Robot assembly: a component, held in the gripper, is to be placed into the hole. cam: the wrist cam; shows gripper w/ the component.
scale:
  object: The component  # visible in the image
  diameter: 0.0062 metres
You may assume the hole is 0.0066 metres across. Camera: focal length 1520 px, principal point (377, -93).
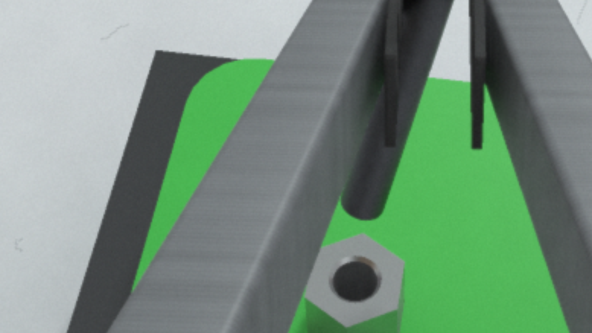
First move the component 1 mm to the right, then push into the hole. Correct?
Not yet. That move goes the wrong way. Swing the component's tail end 13.0° to the left and 7.7° nearer to the camera, pivoting on its tip. Shift the component 1 mm to the left. Then slide it straight in.
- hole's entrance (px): (355, 279)
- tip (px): (362, 202)
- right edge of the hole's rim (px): (377, 278)
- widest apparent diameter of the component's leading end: 45 px
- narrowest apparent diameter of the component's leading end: 34 px
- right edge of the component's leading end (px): (384, 205)
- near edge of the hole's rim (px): (355, 299)
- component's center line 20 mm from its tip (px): (395, 101)
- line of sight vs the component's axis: 42.4°
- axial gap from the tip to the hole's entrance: 20 mm
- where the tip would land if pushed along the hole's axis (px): (364, 278)
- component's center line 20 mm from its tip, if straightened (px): (360, 115)
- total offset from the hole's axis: 1 mm
